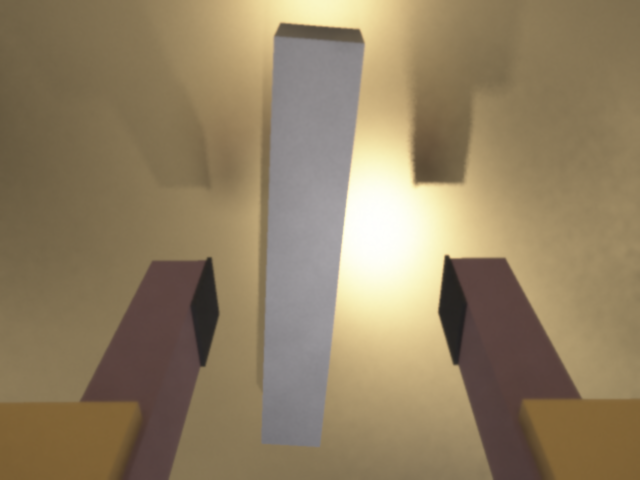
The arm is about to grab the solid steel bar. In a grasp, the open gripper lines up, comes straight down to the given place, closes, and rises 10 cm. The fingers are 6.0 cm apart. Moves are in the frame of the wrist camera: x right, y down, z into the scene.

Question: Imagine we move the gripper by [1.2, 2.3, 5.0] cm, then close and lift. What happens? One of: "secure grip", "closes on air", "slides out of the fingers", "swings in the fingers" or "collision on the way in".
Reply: collision on the way in
